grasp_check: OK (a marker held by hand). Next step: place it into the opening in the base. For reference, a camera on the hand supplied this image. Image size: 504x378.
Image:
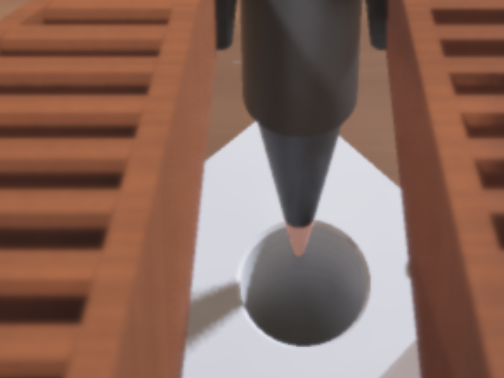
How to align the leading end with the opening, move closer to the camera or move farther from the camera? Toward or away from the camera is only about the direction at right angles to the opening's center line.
Closer

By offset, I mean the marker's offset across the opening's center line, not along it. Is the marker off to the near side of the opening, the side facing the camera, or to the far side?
far

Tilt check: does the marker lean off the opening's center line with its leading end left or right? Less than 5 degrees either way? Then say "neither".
neither

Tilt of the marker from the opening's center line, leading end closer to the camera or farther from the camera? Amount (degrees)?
7.3 degrees closer

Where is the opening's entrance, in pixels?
[303, 280]

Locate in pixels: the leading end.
[298, 251]

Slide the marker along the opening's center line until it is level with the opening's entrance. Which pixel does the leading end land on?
[298, 259]

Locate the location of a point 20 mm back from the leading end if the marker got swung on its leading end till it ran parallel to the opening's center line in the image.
[299, 171]
